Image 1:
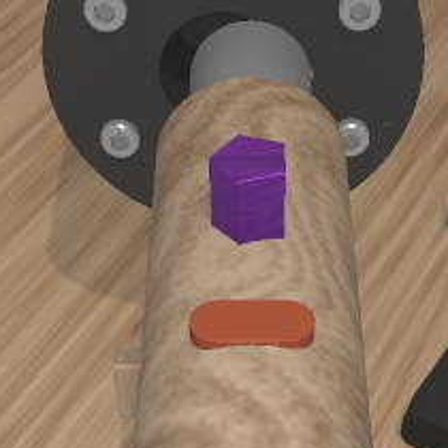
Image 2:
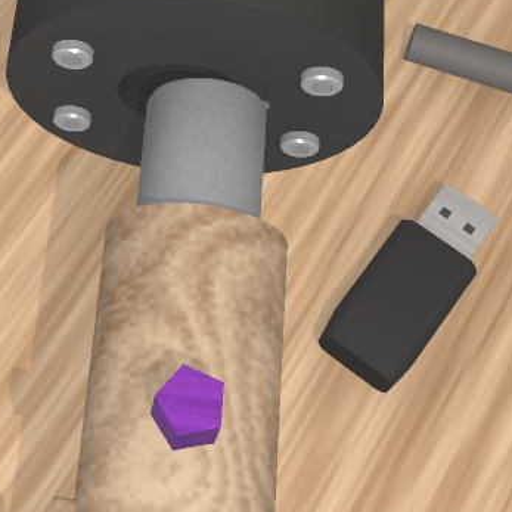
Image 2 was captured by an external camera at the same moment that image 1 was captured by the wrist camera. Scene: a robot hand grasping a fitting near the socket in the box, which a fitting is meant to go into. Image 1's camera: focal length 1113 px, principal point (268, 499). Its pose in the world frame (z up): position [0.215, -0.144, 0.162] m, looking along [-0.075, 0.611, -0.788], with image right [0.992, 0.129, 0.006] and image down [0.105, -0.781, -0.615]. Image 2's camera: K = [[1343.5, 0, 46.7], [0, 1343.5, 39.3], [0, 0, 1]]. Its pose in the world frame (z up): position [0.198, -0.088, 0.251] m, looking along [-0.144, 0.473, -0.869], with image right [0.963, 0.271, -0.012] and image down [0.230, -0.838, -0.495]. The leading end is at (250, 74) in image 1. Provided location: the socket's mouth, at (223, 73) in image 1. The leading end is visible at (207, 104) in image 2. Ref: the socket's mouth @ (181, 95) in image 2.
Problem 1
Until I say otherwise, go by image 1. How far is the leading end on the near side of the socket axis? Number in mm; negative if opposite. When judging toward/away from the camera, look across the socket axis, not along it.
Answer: 1
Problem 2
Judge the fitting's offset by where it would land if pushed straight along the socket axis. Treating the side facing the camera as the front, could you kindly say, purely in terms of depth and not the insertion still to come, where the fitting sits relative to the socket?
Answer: In front of it
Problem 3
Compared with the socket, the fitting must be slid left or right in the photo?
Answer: Left
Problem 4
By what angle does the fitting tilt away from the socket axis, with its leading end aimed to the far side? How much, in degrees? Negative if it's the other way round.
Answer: 0
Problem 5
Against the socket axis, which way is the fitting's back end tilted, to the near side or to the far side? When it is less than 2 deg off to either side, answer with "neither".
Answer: neither
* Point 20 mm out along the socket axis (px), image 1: (222, 152)
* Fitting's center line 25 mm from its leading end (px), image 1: (251, 177)
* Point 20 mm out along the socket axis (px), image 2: (169, 216)
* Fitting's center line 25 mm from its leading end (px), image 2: (194, 260)
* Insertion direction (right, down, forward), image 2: [0.13, -0.86, 0.49]
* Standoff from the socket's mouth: 2 mm
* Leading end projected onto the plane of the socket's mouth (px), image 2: (207, 95)
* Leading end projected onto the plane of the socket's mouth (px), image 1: (250, 69)
